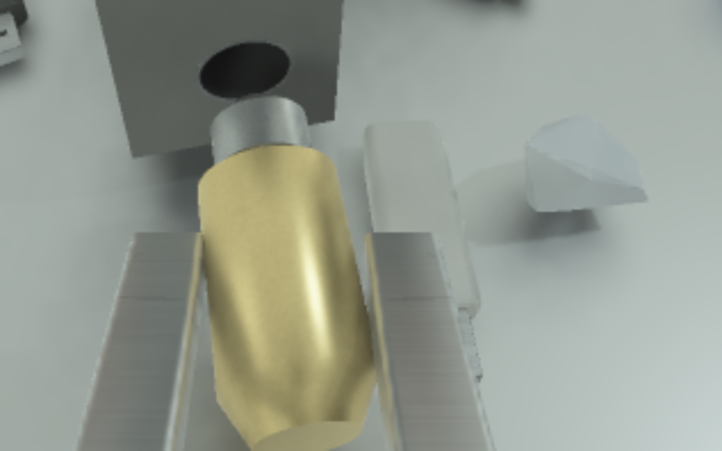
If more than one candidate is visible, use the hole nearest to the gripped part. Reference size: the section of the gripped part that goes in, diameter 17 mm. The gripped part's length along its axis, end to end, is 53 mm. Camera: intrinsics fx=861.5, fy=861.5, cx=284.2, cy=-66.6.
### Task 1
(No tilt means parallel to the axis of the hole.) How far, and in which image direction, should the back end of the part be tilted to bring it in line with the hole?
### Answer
3° to the right
